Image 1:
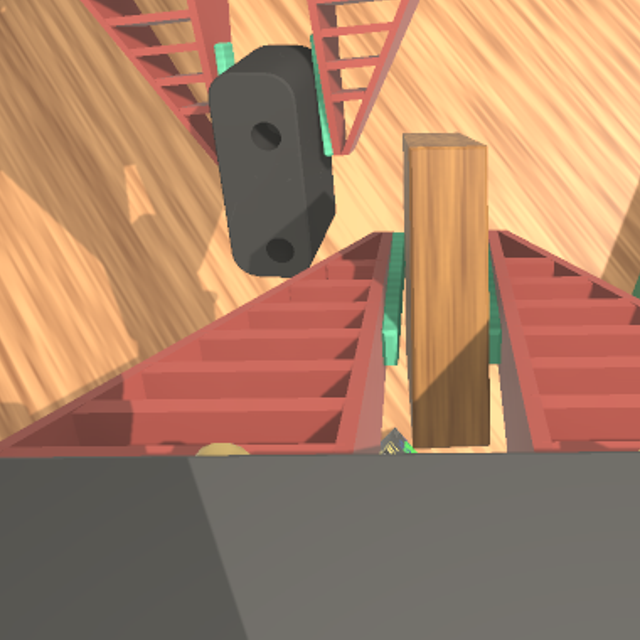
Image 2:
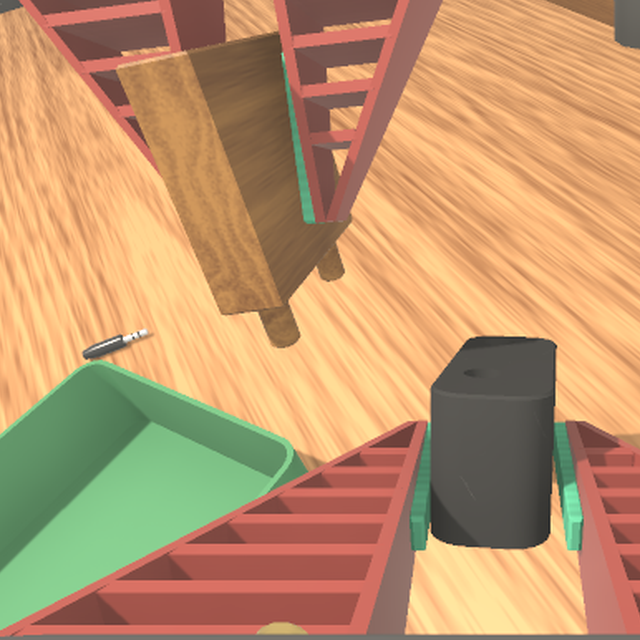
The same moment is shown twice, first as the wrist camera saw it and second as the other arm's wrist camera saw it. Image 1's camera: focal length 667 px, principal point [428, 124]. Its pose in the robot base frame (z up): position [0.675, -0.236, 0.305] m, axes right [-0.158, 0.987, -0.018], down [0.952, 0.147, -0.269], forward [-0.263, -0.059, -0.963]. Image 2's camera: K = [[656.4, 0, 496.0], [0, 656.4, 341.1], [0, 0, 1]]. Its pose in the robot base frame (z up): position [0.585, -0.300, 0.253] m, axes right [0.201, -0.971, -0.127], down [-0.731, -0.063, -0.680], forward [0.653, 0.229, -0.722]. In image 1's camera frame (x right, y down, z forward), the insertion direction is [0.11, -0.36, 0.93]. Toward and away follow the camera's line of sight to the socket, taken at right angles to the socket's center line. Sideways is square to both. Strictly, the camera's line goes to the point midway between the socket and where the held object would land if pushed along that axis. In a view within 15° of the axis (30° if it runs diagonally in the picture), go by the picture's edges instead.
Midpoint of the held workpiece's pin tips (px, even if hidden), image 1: [429, 231]
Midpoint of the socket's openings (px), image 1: [273, 195]
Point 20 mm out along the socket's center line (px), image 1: [237, 246]
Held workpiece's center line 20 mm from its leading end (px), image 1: [436, 255]
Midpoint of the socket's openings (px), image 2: [492, 355]
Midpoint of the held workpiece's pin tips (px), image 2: [312, 306]
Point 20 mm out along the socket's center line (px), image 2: [494, 239]
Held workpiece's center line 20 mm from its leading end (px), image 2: [274, 200]
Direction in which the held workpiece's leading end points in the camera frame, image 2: [0.18, 0.86, 0.47]
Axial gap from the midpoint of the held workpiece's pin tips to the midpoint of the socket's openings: 7.1 mm
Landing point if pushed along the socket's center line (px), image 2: [313, 345]
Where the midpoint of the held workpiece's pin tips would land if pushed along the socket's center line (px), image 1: [432, 213]
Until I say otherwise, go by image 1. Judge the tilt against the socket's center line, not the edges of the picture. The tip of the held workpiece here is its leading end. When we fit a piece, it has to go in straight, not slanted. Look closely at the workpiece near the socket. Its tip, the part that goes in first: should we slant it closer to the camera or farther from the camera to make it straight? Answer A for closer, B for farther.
A
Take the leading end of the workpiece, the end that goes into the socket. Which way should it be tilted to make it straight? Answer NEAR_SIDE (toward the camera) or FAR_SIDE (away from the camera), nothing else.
NEAR_SIDE
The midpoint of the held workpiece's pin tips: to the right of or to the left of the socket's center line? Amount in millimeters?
31.2 mm right
